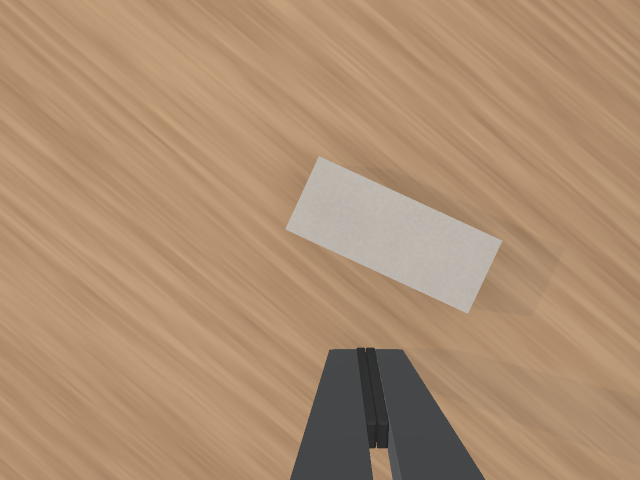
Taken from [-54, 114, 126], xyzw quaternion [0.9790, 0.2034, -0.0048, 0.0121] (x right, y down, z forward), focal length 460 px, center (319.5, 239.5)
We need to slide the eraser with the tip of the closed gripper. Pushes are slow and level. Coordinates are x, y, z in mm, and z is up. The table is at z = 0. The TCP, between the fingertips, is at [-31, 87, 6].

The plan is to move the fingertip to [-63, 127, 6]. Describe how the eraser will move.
It slides, and turns clockwise by about 35° (seen from above).

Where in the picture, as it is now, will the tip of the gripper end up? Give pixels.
[314, 170]

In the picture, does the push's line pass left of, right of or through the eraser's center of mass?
Left of it
